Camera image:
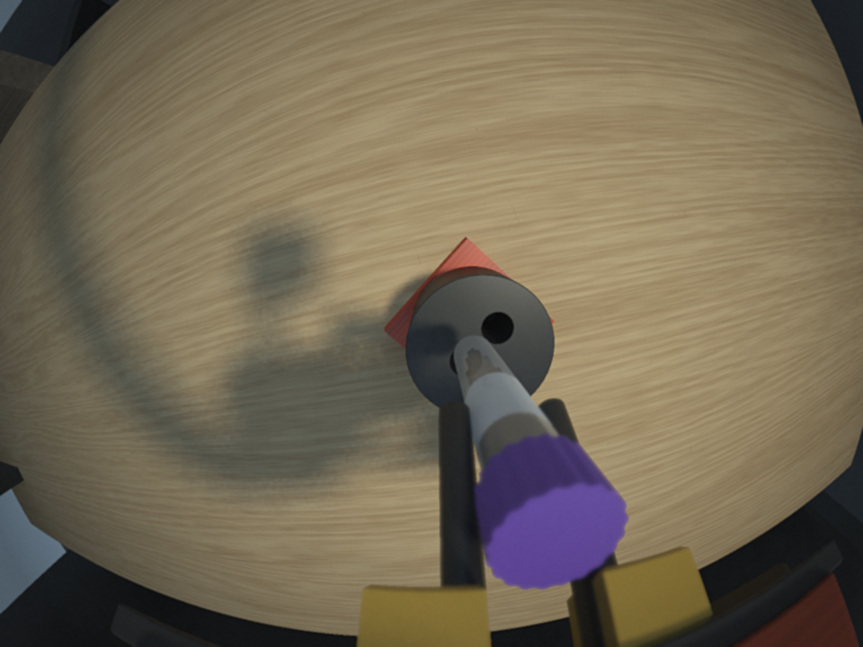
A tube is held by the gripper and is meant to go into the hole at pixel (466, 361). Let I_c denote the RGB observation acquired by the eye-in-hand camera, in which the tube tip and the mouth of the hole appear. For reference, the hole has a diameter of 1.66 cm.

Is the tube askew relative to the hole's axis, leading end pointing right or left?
Left
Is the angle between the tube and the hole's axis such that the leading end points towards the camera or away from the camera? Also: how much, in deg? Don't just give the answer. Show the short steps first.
If it were straight, the tube would be seen about 20° from end-on
It's seen about 15° from end-on
Its rear end leans 20 - 15 = 5° towards the camera, so its leading end points away from the camera
Answer: 5° away
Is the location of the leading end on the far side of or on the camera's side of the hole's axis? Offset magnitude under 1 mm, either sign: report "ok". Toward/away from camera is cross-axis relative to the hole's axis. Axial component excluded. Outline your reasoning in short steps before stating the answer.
Leading end at [473, 354], hole at [466, 361]
Gap along the axis ≈ 32.5 mm
Pushed straight in, it lands at [465, 332]
Its miss has a component of 27.8 px towards the camera
Scale that way ≈ 1.92 px/mm
Offset = 27.8 / 1.92 = 14.5 mm
Answer: Camera's side
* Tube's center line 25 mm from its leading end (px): [481, 372]
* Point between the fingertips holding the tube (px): [501, 413]
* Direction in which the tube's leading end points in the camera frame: [0.00, -0.15, 0.99]
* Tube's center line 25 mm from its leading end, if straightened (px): [481, 378]
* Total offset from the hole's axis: 15.0 mm
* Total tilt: 5°
